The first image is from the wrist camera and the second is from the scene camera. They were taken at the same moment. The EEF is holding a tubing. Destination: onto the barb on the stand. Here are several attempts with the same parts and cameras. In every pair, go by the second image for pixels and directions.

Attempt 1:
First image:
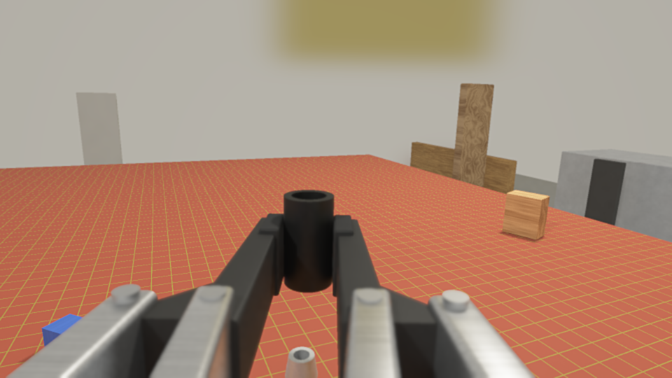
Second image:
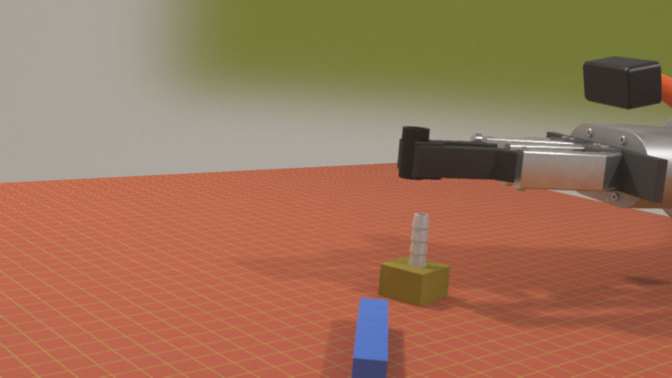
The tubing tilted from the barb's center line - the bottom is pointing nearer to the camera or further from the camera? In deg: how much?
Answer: 0.0°
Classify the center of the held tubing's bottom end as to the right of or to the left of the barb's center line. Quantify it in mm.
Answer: 7 mm left
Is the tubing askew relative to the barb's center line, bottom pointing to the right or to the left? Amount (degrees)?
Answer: 0.0°
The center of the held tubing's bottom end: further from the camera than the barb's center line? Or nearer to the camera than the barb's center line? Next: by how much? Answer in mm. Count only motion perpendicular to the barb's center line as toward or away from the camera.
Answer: 2 mm nearer

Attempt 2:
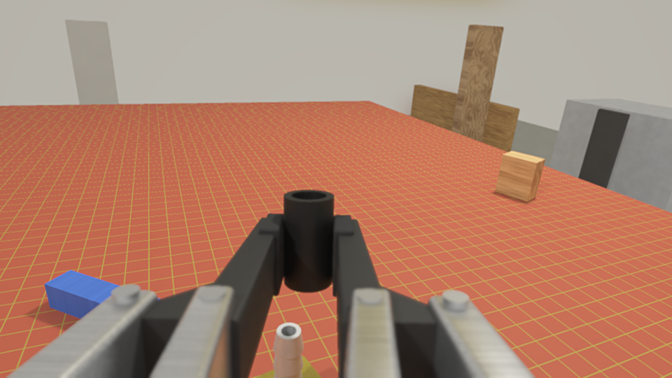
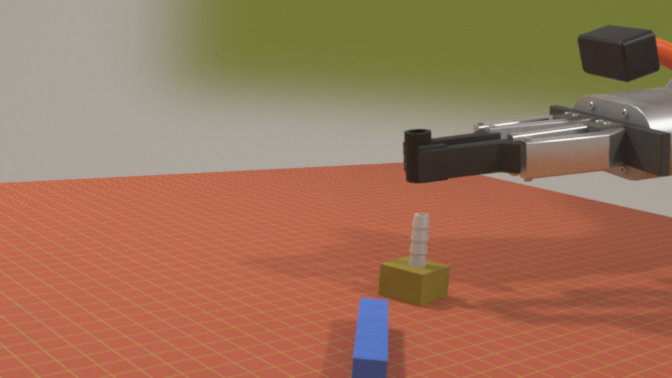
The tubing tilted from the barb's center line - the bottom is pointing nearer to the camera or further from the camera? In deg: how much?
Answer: 5.0° further
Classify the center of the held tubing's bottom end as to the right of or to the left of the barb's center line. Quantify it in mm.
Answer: 3 mm left
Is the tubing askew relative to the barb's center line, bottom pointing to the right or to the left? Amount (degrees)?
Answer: 7.1° right
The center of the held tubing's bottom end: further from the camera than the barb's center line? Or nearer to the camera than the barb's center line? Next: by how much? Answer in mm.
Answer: 5 mm further

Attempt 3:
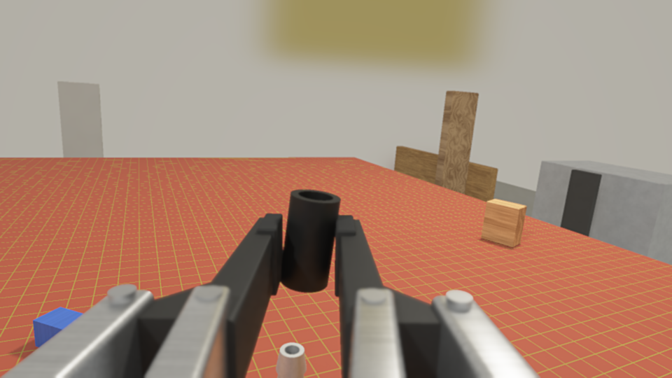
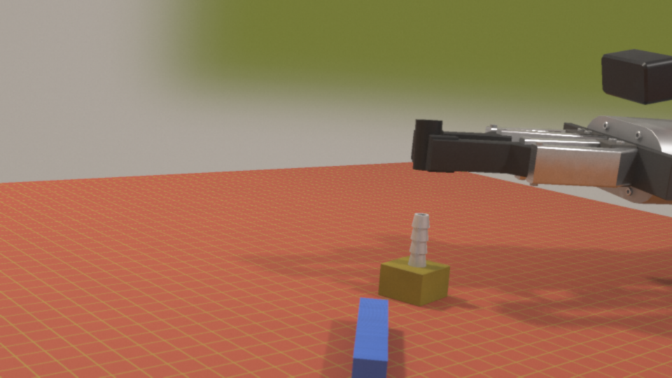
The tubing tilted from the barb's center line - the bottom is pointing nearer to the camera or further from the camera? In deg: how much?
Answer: 4.0° nearer
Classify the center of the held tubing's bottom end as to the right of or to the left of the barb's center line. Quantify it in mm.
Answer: 0 mm
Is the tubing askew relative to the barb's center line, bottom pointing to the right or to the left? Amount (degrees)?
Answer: 1.9° right
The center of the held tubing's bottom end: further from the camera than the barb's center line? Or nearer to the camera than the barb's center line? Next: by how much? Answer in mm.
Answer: 3 mm further

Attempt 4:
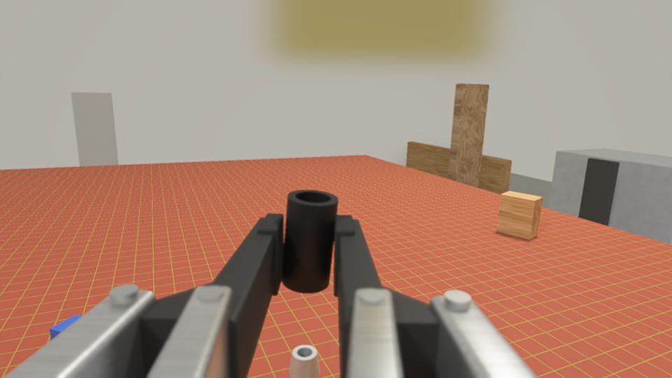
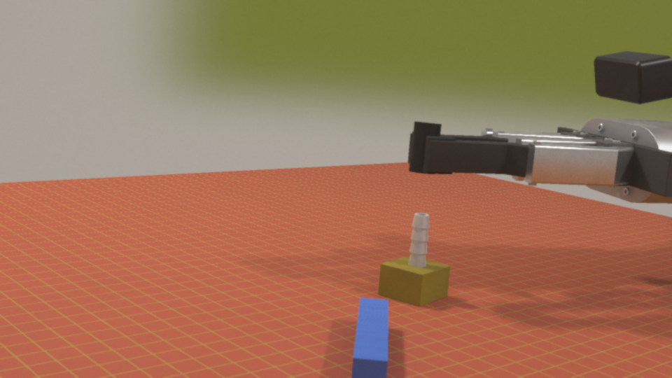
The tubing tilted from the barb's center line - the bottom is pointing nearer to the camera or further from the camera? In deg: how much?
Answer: 5.4° nearer
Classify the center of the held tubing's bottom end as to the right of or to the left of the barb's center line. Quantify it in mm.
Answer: 2 mm left
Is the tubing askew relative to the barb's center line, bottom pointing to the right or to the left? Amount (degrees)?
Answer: 1.3° left
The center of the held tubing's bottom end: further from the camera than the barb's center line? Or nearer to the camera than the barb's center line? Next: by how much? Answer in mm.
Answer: 1 mm nearer

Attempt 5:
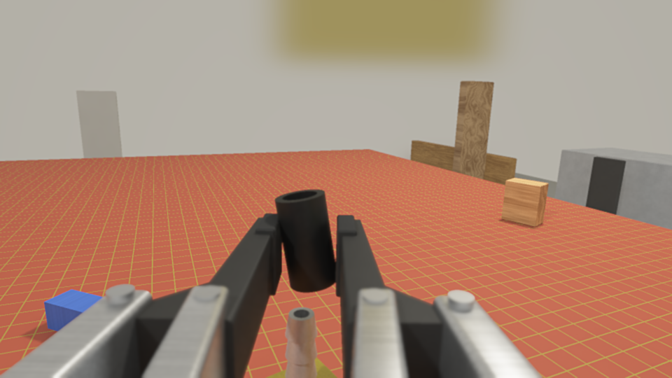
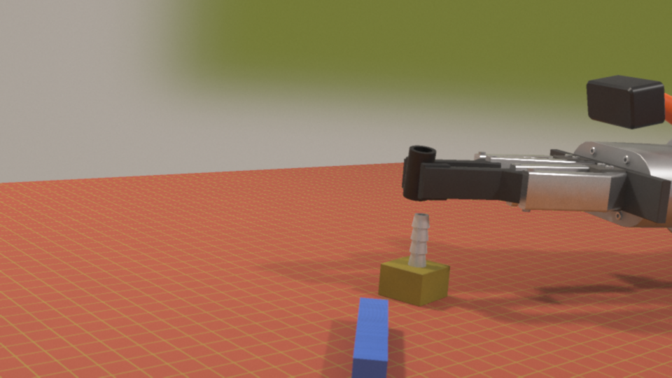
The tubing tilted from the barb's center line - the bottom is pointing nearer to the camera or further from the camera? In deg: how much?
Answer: 9.0° further
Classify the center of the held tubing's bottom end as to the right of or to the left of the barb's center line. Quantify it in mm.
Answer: 4 mm left
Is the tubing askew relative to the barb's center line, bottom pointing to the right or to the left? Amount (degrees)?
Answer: 3.0° left
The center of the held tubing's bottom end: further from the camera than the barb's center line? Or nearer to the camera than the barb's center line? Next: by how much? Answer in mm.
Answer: 2 mm further
